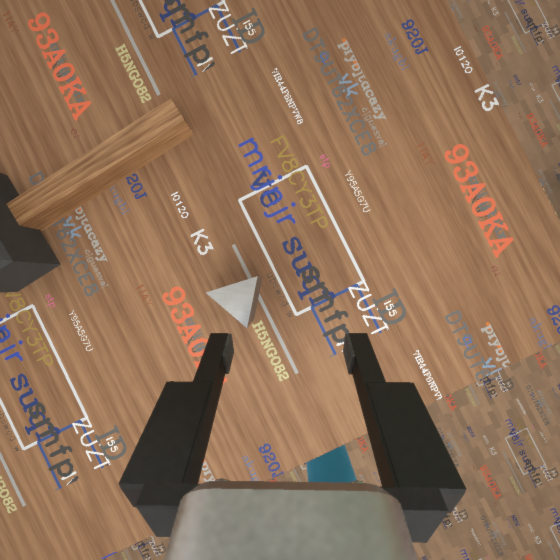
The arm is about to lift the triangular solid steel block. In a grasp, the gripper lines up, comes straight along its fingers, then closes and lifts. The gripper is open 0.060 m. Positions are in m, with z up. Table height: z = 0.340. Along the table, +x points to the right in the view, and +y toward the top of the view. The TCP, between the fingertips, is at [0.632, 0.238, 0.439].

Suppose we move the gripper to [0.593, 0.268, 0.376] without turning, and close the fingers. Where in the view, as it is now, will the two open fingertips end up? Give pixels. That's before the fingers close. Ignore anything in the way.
[200, 284] and [276, 284]

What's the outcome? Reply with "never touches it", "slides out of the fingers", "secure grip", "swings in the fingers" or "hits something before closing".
secure grip

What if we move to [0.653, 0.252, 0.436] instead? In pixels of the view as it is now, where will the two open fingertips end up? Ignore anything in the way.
[271, 317] and [381, 316]

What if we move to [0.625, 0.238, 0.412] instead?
[230, 332] and [323, 332]

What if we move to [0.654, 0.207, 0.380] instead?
[278, 364] and [356, 364]

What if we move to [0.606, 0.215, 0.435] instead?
[188, 381] and [295, 382]

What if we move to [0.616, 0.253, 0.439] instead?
[205, 315] and [315, 315]

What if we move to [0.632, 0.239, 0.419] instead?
[239, 333] and [336, 333]

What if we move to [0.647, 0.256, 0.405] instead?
[265, 303] and [355, 303]
